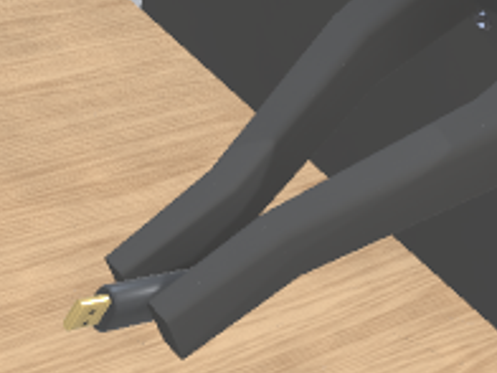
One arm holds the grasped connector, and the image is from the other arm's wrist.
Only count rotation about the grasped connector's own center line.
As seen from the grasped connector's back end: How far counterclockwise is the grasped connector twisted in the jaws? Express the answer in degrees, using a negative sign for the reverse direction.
14.5

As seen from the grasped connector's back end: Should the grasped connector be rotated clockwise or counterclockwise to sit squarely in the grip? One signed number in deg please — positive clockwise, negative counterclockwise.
14.5

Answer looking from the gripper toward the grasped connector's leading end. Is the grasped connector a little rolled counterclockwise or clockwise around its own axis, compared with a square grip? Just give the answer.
Counterclockwise

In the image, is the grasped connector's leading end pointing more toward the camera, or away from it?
Toward

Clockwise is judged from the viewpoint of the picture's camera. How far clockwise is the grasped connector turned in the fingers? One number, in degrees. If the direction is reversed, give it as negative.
14.5
